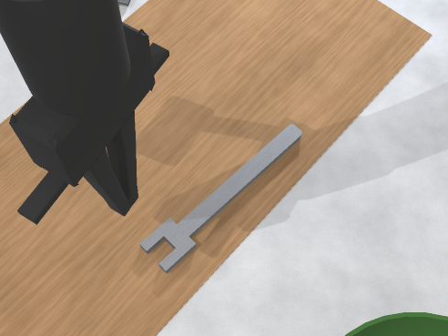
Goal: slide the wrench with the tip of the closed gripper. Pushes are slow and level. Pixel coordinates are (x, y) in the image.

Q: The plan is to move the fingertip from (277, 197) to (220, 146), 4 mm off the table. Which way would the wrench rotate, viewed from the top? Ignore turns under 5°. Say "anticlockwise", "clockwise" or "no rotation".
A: anticlockwise
